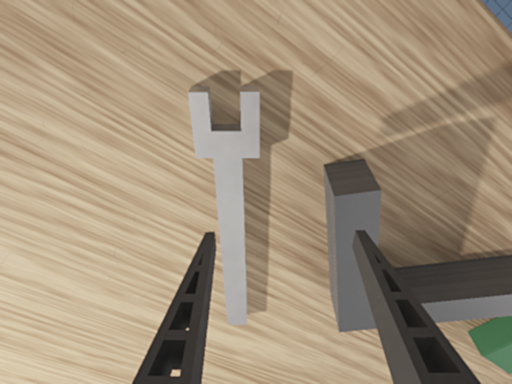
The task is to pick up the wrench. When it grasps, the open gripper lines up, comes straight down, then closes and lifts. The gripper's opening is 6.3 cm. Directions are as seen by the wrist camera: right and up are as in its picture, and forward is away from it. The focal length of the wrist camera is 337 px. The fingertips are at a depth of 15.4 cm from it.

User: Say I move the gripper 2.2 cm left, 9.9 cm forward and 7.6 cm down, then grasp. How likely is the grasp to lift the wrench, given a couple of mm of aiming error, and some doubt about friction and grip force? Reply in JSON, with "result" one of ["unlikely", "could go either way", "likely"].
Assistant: {"result": "could go either way"}
